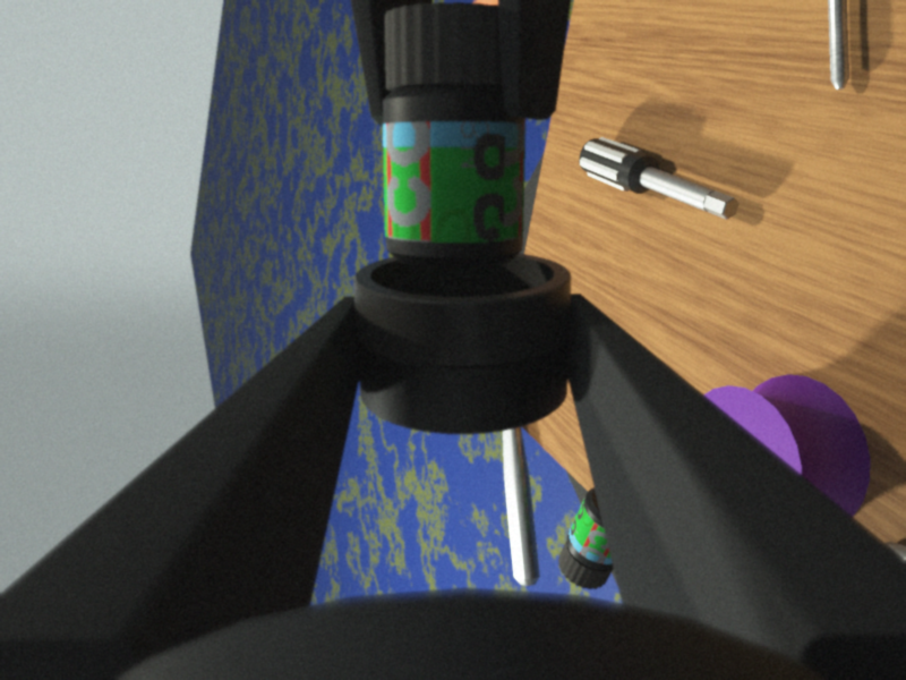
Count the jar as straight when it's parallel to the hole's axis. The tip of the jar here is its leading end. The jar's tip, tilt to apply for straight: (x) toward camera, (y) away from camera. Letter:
y
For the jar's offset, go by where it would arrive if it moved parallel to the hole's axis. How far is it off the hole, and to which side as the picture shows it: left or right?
1 mm to the left
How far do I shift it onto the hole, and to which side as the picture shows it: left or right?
1 mm to the right
